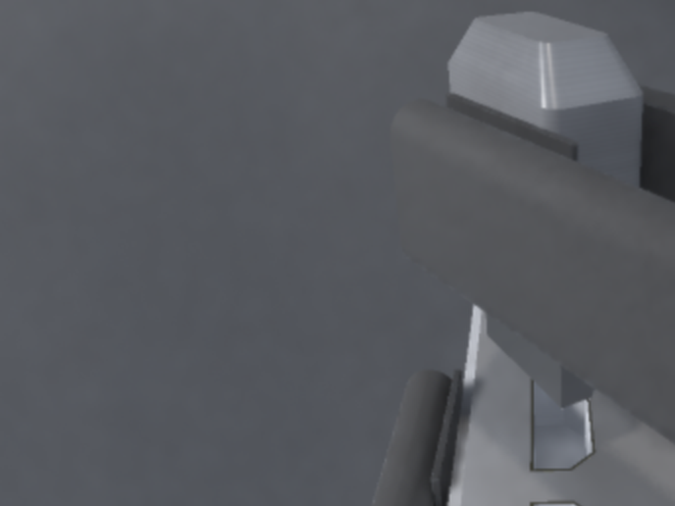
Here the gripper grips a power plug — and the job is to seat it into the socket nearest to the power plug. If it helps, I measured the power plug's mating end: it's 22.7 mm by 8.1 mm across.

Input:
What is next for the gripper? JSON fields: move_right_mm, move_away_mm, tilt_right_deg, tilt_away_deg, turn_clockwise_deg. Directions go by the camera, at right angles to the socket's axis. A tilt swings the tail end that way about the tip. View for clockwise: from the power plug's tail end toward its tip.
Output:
{"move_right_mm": 2.3, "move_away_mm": 0.2, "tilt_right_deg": 0, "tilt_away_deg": 0, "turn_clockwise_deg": 29}
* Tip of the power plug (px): (545, 362)
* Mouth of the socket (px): (561, 419)
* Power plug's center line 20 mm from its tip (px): (542, 239)
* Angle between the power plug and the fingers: 90°
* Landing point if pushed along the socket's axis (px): (546, 420)
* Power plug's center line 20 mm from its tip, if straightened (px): (544, 239)
